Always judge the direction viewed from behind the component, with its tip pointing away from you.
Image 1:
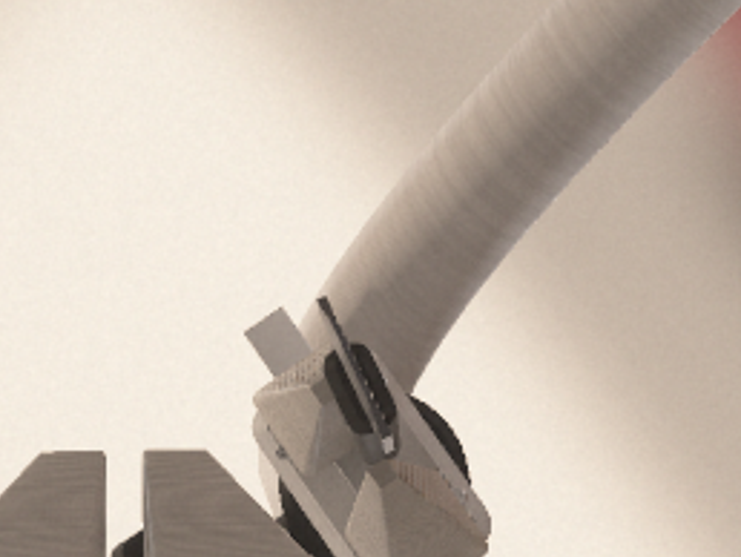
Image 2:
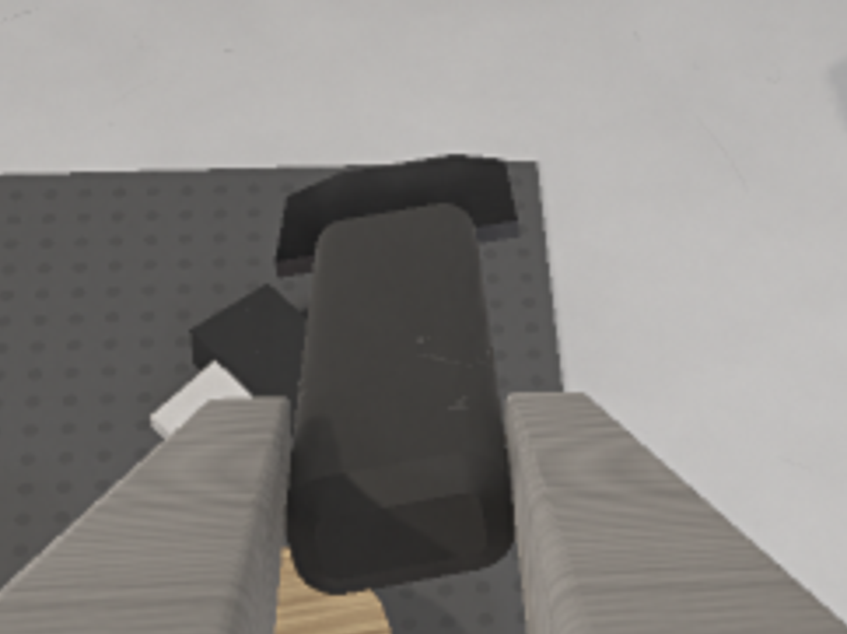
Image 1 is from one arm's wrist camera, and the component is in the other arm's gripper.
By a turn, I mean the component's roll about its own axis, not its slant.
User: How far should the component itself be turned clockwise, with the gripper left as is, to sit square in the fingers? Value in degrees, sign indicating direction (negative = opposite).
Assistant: 10
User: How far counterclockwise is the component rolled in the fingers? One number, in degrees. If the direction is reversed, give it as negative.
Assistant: 10
